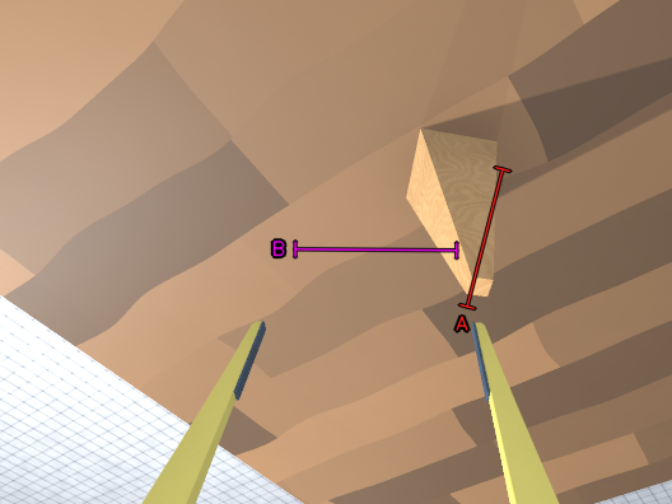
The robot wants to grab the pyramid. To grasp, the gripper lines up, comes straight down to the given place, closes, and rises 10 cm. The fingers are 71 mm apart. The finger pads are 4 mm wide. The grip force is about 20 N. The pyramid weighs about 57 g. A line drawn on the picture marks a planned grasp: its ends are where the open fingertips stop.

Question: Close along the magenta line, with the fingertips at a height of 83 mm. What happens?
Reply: A finger hits the pyramid on the way in.
